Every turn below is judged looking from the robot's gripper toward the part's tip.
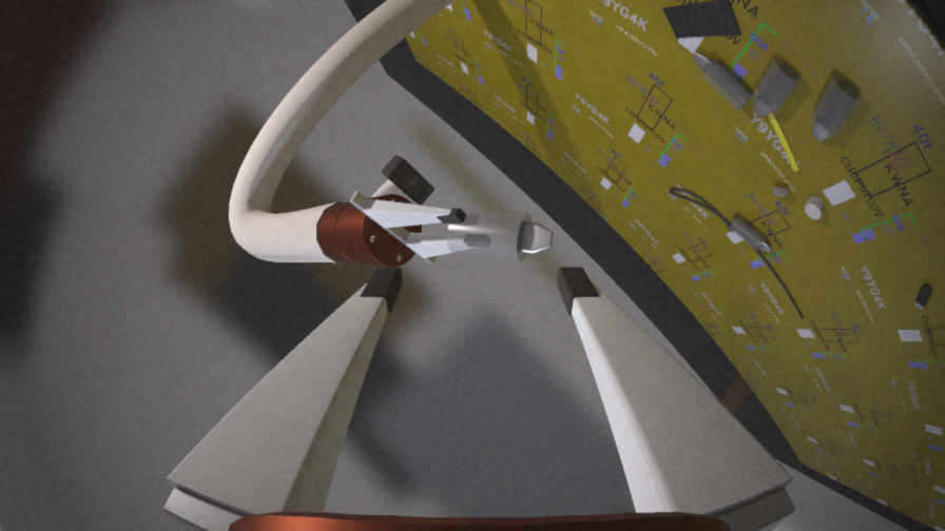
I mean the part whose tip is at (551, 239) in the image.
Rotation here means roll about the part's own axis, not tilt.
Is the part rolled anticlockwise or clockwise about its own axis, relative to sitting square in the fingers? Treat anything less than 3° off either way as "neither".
clockwise
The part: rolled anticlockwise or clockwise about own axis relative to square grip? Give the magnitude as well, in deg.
20° clockwise
